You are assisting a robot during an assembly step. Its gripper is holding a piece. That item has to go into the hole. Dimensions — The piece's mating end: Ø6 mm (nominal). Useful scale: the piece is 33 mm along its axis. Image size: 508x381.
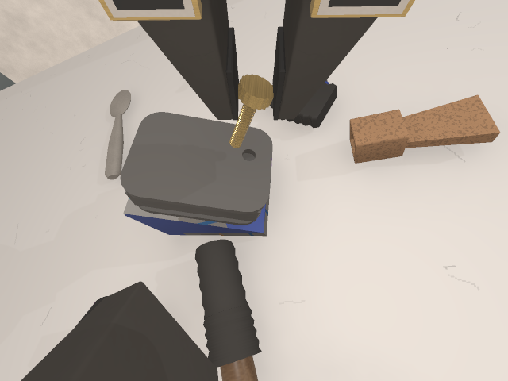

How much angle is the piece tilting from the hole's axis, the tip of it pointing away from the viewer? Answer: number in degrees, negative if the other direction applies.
-9
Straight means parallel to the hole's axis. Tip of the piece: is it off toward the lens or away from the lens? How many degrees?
Toward the lens, 9°
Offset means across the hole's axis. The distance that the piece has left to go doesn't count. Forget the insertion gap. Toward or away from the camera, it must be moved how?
Away from the camera
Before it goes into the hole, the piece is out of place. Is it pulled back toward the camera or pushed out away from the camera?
Pulled back
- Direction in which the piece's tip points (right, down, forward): [-0.31, 0.52, 0.79]
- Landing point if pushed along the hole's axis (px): [233, 153]
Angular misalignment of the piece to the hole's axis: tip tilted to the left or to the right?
Left
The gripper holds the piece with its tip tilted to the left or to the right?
The tip is tilted to the left.
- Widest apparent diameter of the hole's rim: 14 px
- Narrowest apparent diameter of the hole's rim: 12 px
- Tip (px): [235, 143]
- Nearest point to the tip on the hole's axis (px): [251, 145]
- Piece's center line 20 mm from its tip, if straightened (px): [239, 115]
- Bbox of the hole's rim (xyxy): [242, 149, 255, 160]
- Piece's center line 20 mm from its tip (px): [247, 112]
